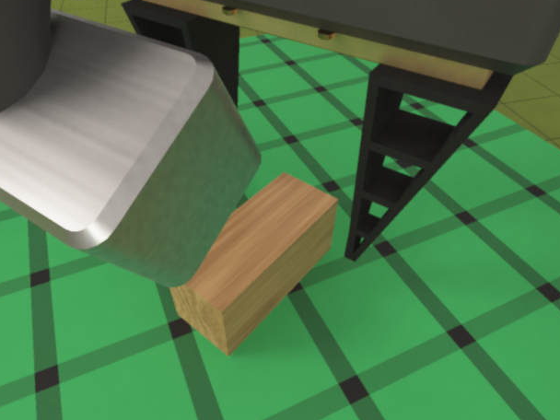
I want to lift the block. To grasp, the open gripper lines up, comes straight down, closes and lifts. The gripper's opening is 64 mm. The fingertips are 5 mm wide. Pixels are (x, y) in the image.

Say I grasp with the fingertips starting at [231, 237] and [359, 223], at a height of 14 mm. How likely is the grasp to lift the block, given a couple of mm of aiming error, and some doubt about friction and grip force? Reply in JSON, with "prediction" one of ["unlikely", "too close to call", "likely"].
{"prediction": "too close to call"}
